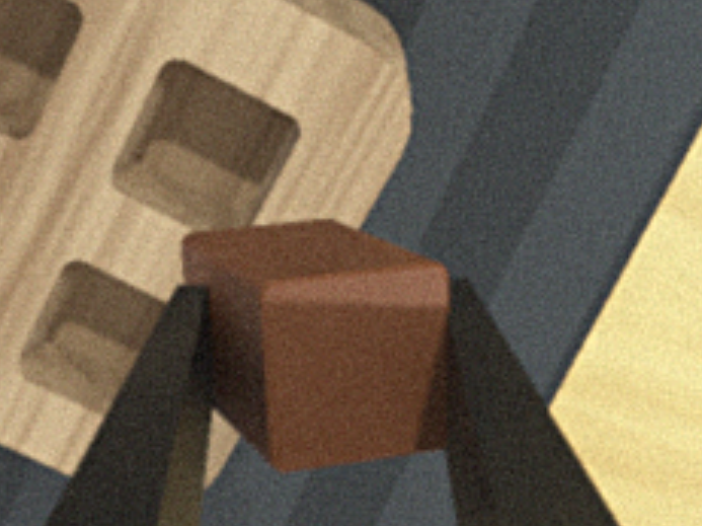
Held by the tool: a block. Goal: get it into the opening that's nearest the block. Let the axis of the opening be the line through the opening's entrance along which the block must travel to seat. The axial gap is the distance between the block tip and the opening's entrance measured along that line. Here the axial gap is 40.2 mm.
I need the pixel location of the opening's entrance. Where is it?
x=204, y=154
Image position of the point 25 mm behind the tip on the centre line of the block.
x=343, y=357
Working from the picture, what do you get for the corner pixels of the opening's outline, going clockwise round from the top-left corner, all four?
x=168, y=51, x=307, y=123, x=237, y=252, x=103, y=184
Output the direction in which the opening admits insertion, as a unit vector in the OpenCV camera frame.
[0.03, -0.44, 0.90]
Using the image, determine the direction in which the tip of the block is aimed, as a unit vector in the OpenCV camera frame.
[-0.29, -0.24, 0.93]
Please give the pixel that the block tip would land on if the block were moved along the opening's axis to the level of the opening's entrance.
x=279, y=183
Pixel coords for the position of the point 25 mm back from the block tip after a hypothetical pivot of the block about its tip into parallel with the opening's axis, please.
x=251, y=413
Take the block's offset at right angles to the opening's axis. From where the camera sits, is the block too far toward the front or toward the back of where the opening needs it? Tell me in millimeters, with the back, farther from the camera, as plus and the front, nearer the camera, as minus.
+2 mm
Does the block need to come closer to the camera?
Yes.
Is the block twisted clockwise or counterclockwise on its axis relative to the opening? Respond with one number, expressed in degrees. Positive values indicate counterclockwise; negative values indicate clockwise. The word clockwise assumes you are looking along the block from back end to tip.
29
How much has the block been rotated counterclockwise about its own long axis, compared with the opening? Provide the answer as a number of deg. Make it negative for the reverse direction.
29
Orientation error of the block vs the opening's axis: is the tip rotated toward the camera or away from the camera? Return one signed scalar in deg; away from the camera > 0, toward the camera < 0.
15
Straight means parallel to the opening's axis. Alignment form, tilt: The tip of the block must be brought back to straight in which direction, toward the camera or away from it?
The tip must be brought back 15° toward the camera.
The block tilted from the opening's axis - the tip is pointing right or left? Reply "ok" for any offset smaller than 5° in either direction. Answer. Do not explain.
Left
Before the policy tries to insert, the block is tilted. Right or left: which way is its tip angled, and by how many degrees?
Left, 16 degrees
